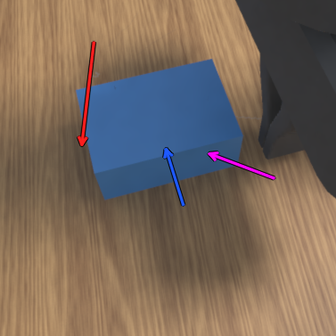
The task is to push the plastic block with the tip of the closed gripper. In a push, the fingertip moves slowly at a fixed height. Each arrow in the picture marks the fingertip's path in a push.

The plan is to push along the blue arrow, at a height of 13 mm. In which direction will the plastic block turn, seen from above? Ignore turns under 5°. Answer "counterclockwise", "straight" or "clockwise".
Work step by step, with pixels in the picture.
The push goes from [183, 204] to [166, 149].
In the picture, it goes mostly up.
The center of mass is at [158, 128].
The push's line passes through the center of mass.
Pushing up, through the center of mass, slides it with almost no turn.
Answer: straight
